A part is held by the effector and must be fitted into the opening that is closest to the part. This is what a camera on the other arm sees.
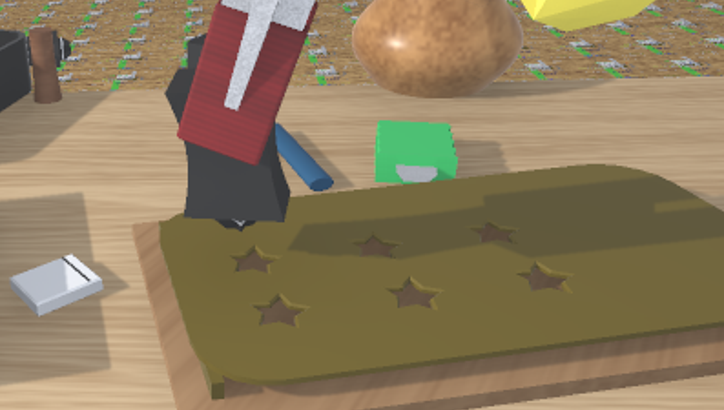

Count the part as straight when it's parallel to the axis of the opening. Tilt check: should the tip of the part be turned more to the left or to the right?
left
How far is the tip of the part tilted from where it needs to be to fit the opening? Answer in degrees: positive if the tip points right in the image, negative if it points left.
+5°
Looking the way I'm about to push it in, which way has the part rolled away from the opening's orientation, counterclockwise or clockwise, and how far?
Clockwise, 25°.
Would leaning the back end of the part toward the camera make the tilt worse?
Yes
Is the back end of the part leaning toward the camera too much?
Yes
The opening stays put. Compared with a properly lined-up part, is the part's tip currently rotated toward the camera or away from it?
The tip is rotated 7° away from the camera.
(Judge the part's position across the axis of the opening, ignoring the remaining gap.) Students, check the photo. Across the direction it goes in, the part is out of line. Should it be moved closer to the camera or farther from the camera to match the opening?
Closer
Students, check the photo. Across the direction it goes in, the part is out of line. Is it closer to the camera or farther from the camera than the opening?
Farther
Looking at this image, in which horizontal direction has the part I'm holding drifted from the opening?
To the left.
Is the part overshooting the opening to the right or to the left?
left
